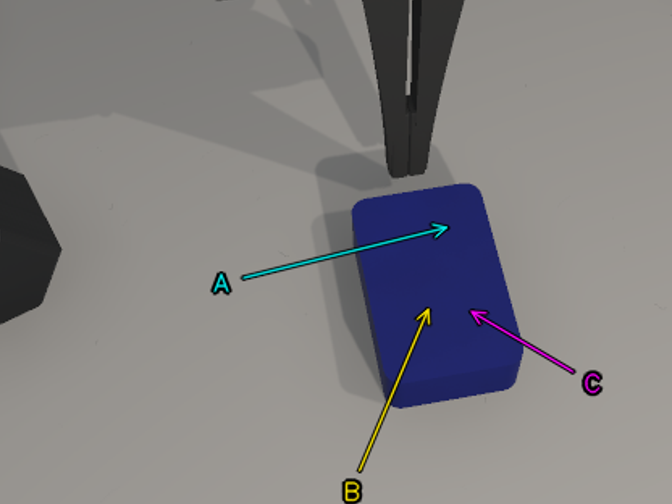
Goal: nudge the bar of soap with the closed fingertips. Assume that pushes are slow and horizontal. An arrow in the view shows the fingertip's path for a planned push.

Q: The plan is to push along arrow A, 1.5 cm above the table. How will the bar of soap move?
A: It slides, and turns clockwise by about 45° (seen from above).
